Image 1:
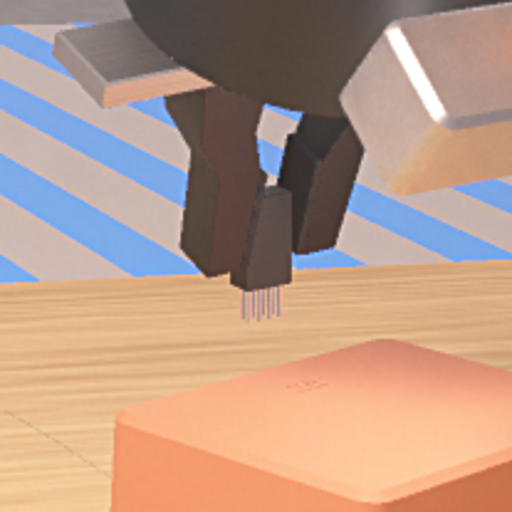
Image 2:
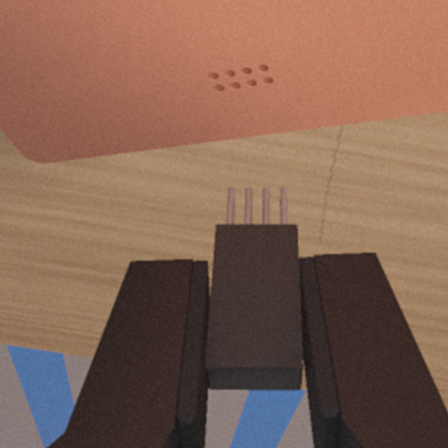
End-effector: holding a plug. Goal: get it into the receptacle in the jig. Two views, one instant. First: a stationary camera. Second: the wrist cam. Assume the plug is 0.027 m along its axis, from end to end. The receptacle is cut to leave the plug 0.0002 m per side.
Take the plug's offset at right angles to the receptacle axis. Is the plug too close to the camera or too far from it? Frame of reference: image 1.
Too far

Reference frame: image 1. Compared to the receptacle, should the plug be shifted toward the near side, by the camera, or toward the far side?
Toward the near side, 8.4 mm.

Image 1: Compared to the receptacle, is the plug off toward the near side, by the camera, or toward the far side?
Toward the far side, 8.4 mm.

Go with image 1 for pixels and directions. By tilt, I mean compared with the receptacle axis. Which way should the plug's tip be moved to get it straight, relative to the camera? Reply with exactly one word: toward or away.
toward

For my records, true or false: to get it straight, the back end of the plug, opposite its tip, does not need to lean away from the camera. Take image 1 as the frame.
False

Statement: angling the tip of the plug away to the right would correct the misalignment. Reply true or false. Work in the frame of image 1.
false

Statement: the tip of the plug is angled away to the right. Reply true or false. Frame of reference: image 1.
true

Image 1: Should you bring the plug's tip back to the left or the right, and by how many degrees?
The left, 3°

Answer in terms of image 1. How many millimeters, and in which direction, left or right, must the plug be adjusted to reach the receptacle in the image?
10.2 mm, right

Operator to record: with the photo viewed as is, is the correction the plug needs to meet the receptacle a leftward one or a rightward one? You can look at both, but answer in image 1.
Rightward

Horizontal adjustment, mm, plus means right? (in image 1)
10.2 mm

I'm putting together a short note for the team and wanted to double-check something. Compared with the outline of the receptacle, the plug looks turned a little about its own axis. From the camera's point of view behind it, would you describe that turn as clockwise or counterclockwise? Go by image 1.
Clockwise
